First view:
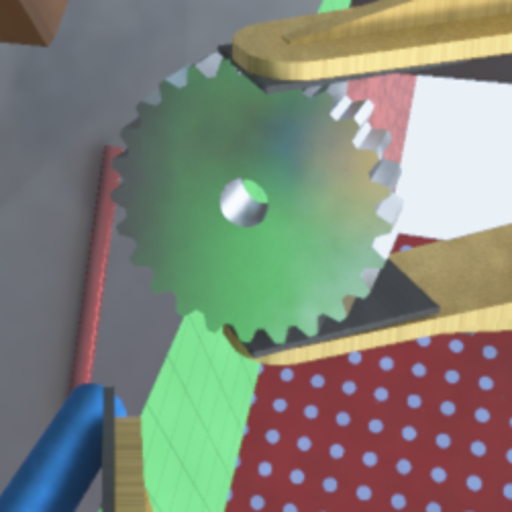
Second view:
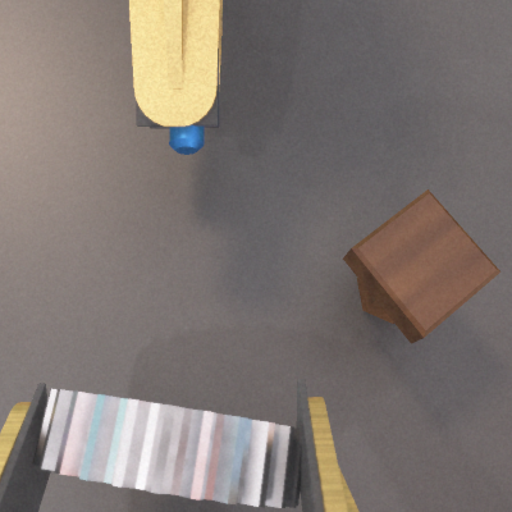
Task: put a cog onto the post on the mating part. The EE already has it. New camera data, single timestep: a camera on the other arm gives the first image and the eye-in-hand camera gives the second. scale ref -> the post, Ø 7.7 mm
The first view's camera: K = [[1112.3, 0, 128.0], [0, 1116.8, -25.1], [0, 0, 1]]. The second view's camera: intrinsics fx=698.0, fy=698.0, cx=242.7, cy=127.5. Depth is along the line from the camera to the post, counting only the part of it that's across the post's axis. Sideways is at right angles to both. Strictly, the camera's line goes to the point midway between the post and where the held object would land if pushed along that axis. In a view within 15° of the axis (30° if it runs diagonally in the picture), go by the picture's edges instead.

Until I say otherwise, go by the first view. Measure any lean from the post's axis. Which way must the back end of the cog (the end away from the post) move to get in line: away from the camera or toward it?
Toward it

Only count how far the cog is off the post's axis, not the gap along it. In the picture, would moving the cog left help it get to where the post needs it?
Yes

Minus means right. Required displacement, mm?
1.8 mm
